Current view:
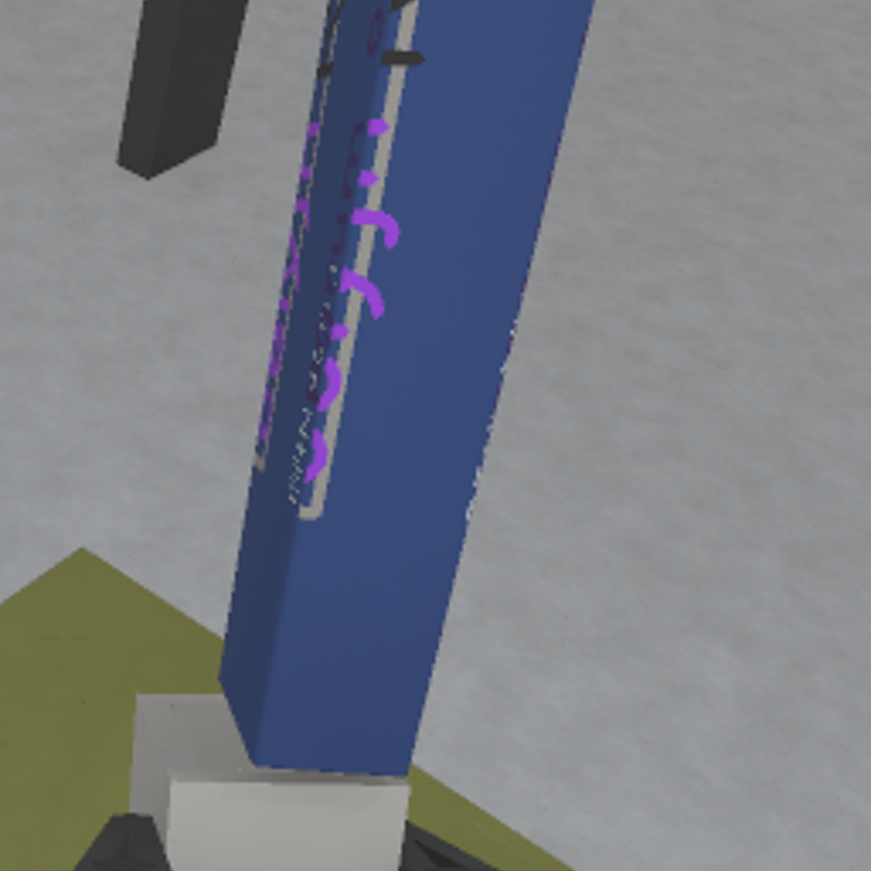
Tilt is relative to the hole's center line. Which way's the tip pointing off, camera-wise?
Away from the camera.
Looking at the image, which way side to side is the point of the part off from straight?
Left
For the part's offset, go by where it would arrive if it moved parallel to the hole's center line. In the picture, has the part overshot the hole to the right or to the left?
It has overshot to the right.
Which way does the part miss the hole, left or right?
right
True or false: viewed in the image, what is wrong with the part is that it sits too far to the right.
True
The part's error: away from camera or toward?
Toward the camera.
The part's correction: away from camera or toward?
Away from the camera.
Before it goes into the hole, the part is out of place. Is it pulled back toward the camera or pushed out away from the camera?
Pulled back
